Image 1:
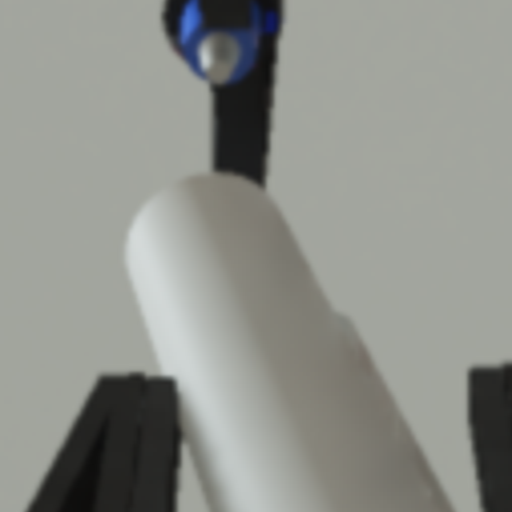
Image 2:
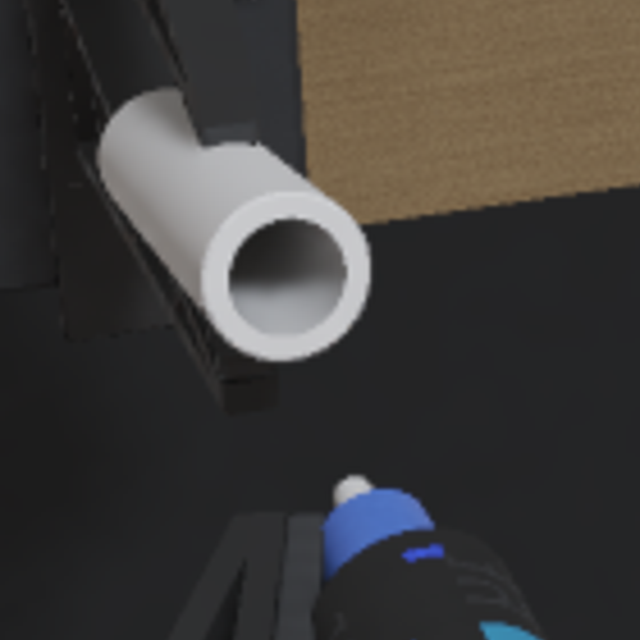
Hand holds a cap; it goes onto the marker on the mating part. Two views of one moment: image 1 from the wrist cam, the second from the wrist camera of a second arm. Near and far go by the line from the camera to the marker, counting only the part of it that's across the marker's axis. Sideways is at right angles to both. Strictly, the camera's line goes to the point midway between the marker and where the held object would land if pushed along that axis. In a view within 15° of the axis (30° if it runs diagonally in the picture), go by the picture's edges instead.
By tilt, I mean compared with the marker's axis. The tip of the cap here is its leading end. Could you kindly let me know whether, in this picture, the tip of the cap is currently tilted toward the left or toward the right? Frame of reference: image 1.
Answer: The tip is tilted toward the left.
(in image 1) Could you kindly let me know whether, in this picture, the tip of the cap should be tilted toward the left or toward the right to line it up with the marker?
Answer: The tip should be tilted toward the right.
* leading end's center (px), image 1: [206, 245]
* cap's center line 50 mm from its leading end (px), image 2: [167, 156]
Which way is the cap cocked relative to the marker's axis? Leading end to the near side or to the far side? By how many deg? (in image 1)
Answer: far side, 3°
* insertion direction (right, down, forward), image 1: [-0.01, -0.33, 0.94]
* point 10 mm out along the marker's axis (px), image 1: [213, 117]
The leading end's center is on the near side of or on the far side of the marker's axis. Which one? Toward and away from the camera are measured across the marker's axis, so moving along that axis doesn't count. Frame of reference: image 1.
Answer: far side
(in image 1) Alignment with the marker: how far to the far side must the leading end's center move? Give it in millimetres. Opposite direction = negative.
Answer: -2
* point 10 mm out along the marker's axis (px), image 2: [313, 410]
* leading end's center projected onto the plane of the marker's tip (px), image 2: [392, 485]
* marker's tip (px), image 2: [352, 493]
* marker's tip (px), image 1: [218, 72]
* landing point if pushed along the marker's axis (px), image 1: [219, 97]
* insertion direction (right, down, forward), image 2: [0.31, 0.33, -0.89]
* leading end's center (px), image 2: [287, 277]
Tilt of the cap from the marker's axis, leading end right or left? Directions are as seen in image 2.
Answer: right
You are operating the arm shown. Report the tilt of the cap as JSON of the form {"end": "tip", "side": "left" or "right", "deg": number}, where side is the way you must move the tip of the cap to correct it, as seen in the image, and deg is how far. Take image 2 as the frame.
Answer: {"end": "tip", "side": "left", "deg": 6}
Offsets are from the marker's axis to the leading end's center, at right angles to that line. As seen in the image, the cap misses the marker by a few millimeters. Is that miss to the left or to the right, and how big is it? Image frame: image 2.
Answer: To the right, 2 mm
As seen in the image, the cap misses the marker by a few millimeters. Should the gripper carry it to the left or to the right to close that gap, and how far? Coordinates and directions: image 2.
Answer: To the left, 2 mm
